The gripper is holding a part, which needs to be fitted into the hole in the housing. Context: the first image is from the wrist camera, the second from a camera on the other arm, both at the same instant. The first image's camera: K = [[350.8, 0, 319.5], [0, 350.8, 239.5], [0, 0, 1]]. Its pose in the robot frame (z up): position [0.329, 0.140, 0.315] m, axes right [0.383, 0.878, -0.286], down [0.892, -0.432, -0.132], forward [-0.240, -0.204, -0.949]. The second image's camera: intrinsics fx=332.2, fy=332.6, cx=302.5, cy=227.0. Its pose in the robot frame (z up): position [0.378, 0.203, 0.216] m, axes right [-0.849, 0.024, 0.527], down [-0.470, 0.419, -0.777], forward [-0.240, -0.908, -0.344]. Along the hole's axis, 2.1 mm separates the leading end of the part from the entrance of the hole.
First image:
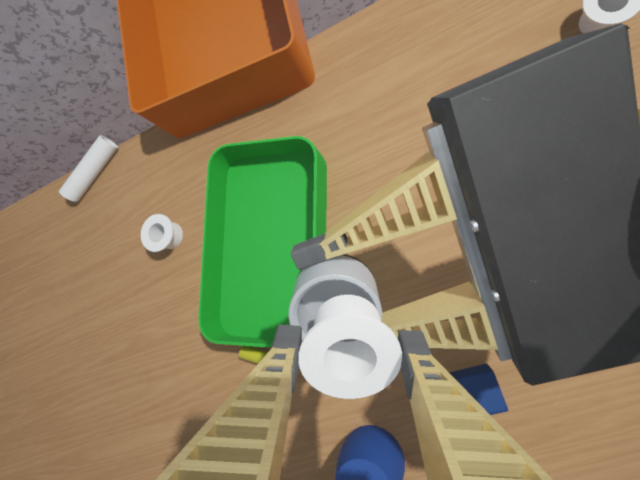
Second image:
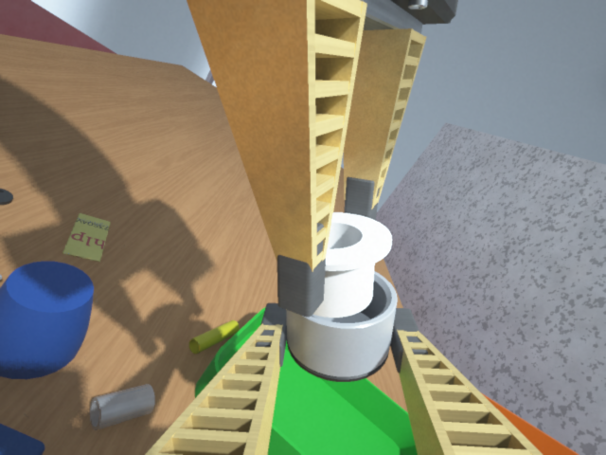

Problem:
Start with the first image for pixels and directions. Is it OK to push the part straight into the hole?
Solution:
No. Swing the part's back end 3° closer to the camera, pivoting on its leading end. Shift the part 5.2 mm left. Then push it straight in.
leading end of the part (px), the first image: (347,323)
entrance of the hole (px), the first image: (335,317)
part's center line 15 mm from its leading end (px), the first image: (348,346)
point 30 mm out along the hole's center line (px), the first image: (334,363)
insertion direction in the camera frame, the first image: [0.05, -0.35, 0.94]
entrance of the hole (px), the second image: (341,289)
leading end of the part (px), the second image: (332,291)
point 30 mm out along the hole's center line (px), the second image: (346,215)
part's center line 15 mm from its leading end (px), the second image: (332,254)
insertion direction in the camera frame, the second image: [-0.01, 0.91, 0.42]
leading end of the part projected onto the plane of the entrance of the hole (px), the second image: (331,296)
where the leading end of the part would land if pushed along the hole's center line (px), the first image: (347,320)
